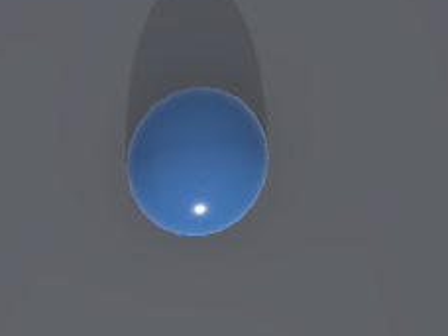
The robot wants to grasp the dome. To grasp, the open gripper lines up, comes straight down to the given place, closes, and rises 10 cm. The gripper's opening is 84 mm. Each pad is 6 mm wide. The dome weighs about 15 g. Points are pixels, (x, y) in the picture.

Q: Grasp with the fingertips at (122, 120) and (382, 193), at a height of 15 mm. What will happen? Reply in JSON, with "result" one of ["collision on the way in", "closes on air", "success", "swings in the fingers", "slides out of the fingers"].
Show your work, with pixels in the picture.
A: Way in: clear.
The fingers overlap it by 7 mm from their tips.
They meet a corner or a slope.
That's too steep for friction to hold.
Answer: {"result": "slides out of the fingers"}
